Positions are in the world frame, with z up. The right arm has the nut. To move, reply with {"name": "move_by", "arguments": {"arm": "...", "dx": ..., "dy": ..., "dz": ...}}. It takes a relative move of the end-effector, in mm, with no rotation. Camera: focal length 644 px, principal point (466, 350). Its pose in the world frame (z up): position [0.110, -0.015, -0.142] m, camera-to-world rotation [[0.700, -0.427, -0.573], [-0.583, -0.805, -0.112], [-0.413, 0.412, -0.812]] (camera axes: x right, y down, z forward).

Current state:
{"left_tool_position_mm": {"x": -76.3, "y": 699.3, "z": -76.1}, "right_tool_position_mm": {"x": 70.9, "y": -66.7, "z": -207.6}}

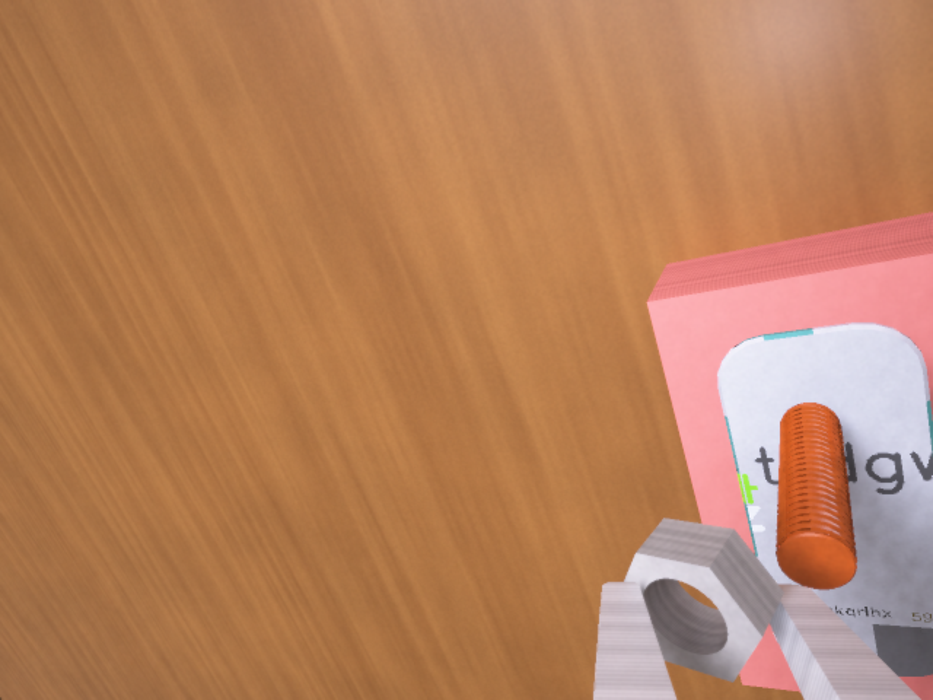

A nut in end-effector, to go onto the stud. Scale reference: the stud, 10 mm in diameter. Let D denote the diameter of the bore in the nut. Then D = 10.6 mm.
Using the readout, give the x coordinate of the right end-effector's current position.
70.9
